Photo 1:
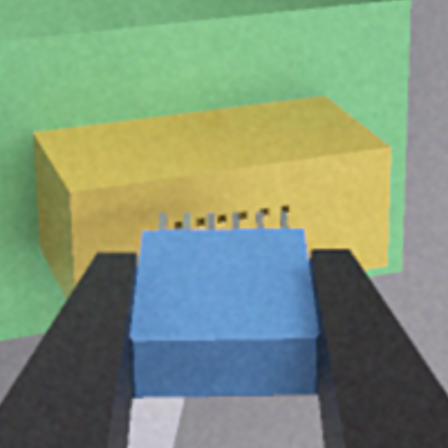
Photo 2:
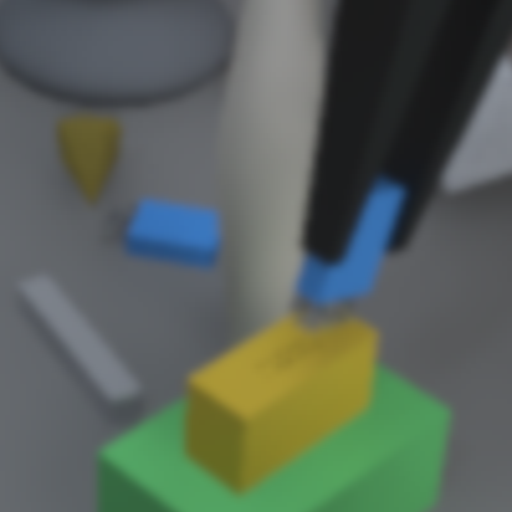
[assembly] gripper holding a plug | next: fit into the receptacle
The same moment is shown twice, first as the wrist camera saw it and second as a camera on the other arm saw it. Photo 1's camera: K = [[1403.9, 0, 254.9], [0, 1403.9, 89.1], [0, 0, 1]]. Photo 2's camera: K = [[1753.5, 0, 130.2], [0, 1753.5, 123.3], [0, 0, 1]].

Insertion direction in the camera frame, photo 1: [-0.34, -0.30, 0.89]
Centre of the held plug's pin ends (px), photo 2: (321, 324)
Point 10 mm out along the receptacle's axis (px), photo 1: (263, 265)
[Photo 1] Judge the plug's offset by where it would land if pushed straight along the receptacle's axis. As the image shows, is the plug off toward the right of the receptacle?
No
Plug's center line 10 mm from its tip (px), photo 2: (336, 277)
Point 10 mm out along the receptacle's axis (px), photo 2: (292, 314)
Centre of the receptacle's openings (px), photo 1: (232, 228)
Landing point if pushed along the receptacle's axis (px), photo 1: (200, 198)
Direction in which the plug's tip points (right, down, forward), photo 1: [-0.03, -0.33, 0.95]
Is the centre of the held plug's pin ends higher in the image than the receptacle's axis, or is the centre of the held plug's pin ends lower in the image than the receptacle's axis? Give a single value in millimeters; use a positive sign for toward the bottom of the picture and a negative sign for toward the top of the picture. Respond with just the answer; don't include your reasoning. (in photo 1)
-4.2
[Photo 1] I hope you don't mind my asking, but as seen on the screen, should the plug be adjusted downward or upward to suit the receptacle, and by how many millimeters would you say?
Downward, 4.2 mm
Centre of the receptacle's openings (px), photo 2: (288, 354)
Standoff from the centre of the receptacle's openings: 8.0 mm
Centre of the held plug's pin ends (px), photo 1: (223, 226)
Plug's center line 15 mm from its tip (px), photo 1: (224, 291)
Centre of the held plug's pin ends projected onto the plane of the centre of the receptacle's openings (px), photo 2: (317, 356)
